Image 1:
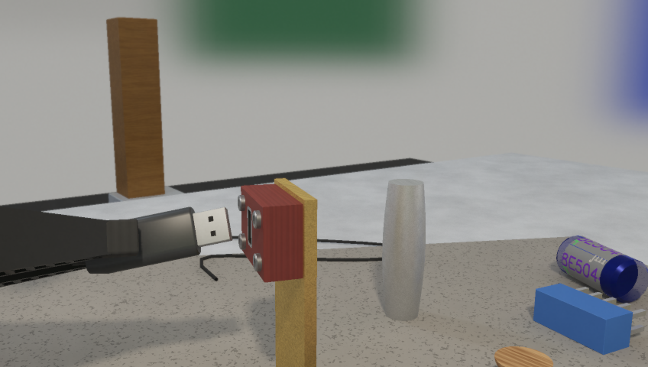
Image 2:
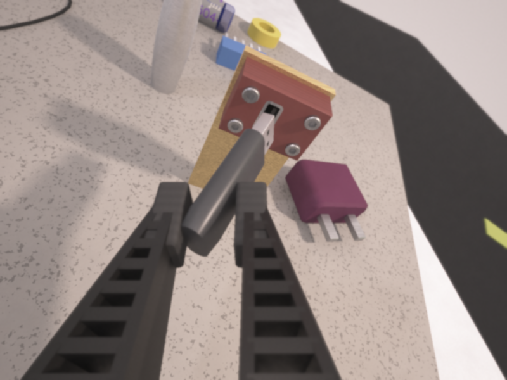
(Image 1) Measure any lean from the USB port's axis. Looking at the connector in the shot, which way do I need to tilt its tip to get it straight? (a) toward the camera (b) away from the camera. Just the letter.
b

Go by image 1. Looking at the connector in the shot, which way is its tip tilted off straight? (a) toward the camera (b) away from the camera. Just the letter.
a

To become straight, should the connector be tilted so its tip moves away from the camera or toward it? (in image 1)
It should be tilted so its tip moves away from the camera.

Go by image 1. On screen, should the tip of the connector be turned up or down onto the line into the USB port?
down

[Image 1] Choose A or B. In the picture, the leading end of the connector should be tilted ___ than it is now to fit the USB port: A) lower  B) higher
A

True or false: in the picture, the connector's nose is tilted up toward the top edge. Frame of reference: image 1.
True

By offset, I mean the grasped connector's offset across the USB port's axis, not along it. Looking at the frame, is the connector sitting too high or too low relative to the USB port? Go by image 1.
Too high
